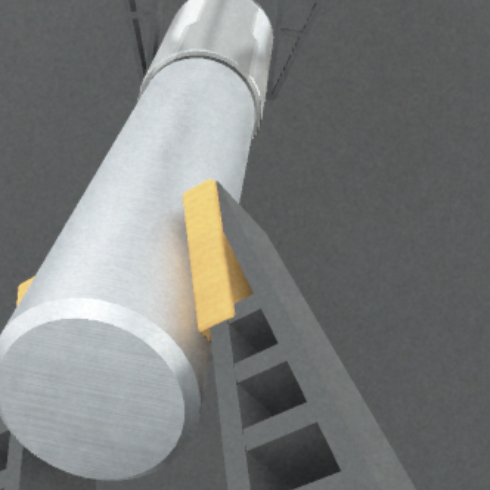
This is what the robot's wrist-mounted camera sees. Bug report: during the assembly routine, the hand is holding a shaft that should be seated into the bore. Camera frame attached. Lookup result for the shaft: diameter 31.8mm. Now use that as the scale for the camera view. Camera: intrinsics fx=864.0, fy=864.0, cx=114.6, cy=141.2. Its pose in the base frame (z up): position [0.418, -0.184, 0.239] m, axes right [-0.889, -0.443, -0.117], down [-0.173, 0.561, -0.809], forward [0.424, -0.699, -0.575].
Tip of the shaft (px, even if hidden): (198, 110)
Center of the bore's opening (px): (199, 109)
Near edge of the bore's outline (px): (215, 57)
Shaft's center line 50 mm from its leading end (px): (171, 181)
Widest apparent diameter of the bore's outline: 115 px
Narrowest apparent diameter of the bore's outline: 103 px
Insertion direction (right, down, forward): [0.21, -0.43, 0.88]
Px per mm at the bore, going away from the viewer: 3.2
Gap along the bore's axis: 1 mm
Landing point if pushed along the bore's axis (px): (198, 109)
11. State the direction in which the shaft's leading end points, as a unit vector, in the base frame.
[0.26, -0.93, -0.26]
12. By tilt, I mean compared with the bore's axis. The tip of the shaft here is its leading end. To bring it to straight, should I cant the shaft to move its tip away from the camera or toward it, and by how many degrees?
Tip toward the camera, 5°
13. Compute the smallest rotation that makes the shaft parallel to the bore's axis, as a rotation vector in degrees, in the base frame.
[-5, -1, 0]
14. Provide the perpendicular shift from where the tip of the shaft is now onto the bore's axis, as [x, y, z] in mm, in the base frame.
[-0.1, 0.0, 0.0]
